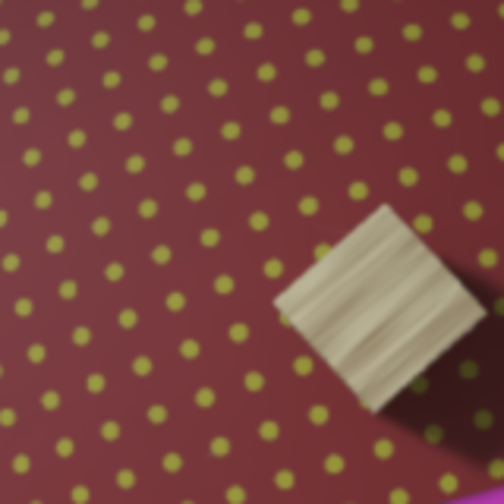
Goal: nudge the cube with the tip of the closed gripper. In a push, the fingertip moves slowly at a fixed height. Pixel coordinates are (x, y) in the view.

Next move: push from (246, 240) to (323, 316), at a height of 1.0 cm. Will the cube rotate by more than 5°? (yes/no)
yes
